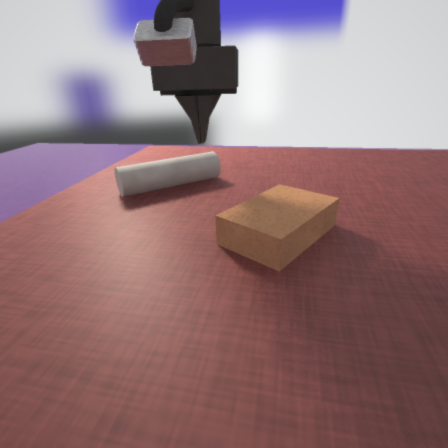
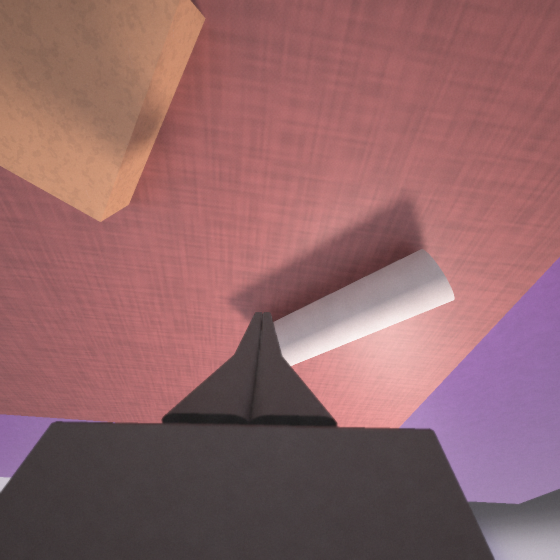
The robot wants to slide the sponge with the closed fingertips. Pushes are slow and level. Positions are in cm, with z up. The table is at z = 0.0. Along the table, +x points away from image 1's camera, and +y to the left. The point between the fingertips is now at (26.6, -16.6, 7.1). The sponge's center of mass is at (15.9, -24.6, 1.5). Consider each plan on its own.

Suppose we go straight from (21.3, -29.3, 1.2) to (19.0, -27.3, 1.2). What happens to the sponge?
It slides along with almost no turn.

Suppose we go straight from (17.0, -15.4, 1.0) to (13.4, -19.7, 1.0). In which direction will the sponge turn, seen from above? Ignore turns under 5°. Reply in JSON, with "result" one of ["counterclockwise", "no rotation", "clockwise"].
{"result": "counterclockwise"}

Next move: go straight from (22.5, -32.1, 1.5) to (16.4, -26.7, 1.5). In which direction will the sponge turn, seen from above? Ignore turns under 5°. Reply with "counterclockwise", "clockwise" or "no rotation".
clockwise

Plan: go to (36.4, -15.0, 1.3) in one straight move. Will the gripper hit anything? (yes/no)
yes

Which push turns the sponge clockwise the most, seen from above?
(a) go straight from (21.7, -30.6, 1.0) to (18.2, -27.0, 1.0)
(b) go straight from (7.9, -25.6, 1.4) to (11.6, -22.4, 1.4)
(b)

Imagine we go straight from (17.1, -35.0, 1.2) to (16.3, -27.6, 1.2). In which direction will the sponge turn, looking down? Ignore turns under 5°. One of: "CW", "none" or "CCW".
CCW

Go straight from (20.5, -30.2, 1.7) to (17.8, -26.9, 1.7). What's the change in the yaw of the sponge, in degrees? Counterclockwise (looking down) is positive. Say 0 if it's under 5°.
0

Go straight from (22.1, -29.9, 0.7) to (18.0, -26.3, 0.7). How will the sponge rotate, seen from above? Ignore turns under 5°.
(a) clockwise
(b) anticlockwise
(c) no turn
c

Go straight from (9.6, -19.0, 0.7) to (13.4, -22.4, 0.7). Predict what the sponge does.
It slides along with almost no turn.
